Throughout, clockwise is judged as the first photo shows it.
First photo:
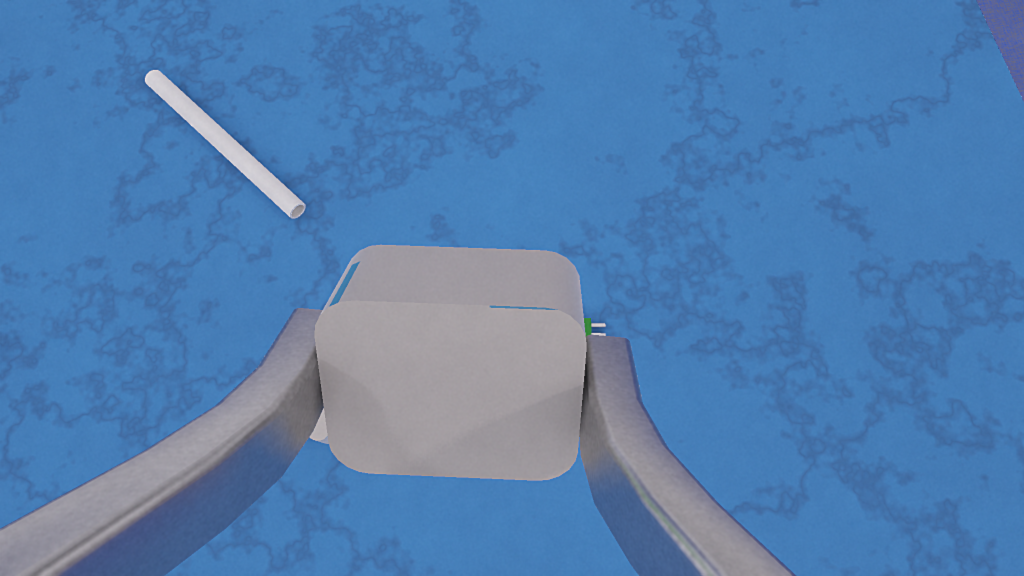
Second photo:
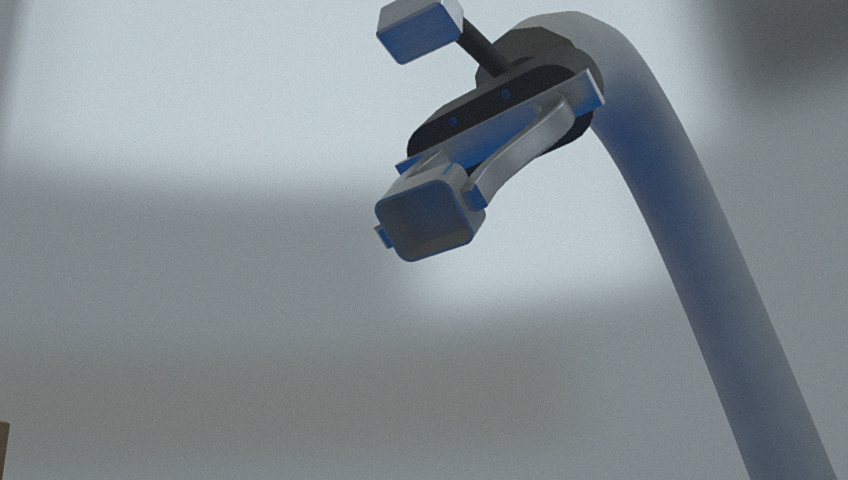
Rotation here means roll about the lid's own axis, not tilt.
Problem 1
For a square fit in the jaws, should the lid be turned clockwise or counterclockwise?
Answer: clockwise
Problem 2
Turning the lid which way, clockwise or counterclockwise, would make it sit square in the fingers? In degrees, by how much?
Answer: clockwise, 3.6°
